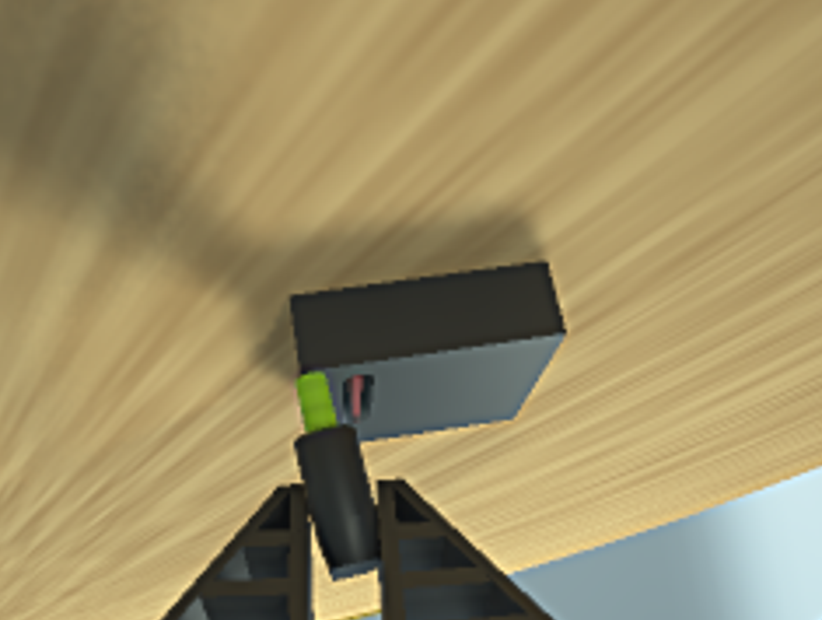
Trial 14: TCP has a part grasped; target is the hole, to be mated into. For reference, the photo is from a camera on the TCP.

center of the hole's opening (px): (357, 401)
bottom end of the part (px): (312, 398)
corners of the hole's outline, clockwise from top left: (343, 377), (374, 373), (369, 420), (343, 424)
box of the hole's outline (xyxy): [343, 373, 374, 424]
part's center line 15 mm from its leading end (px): (335, 489)
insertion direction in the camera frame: [-0.13, -0.91, 0.39]
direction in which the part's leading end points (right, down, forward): [-0.23, -0.91, 0.35]
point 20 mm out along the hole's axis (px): (375, 515)
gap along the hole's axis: 2.1 mm
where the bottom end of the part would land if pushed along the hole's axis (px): (311, 385)
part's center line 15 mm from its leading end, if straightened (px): (326, 490)

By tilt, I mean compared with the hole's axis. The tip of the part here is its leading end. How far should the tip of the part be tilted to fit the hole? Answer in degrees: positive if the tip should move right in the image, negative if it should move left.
+5°

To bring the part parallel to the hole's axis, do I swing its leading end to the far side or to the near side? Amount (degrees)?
2° to the far side

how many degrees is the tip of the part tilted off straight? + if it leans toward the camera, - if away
+2°

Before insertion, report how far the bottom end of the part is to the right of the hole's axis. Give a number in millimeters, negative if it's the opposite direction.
-7.2

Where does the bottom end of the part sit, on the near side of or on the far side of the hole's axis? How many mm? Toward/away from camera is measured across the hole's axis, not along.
11.9 mm to the near side

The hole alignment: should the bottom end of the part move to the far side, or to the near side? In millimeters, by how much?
11.9 mm to the far side
